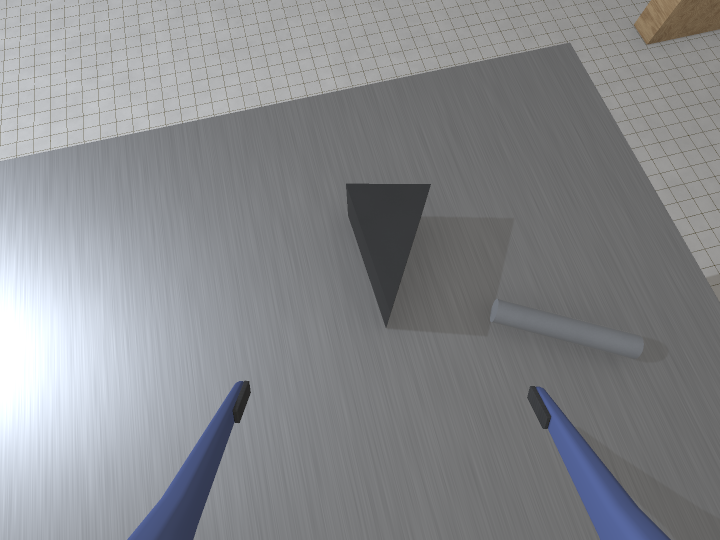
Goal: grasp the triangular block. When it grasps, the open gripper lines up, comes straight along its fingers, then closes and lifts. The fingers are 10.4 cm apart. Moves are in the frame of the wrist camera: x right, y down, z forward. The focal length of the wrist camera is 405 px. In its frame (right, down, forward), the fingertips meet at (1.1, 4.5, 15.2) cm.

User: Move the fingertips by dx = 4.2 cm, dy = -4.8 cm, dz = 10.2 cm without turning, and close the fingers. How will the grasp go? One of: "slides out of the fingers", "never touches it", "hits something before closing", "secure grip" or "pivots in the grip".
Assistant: secure grip

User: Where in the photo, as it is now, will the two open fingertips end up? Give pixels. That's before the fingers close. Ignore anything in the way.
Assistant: (361, 263) and (527, 265)

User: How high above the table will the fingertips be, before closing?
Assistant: 3.0 cm
